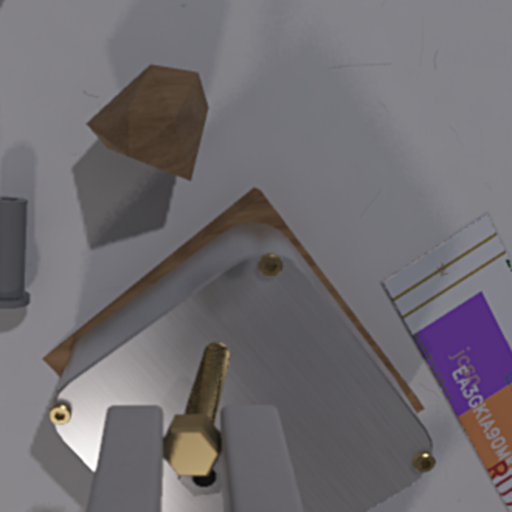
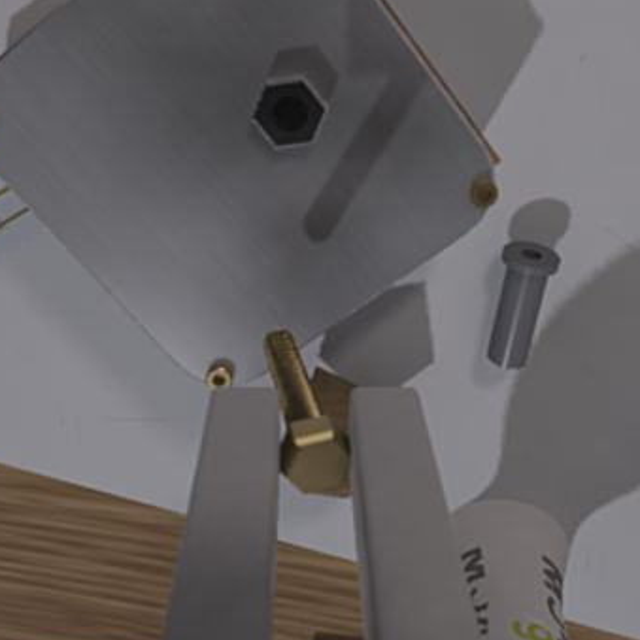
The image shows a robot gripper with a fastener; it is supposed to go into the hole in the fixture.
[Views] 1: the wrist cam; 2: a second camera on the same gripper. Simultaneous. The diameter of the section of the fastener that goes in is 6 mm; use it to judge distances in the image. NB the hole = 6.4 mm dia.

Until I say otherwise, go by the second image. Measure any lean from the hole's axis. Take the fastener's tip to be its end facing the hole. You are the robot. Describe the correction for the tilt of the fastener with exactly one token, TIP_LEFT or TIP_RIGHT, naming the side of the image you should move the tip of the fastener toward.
TIP_RIGHT

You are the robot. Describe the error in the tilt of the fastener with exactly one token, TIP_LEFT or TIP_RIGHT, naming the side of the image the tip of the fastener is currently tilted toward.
TIP_LEFT

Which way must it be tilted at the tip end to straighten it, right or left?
right

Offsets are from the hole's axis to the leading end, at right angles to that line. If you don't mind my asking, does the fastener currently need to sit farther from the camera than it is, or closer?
closer

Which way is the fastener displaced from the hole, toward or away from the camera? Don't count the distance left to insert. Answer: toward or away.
away
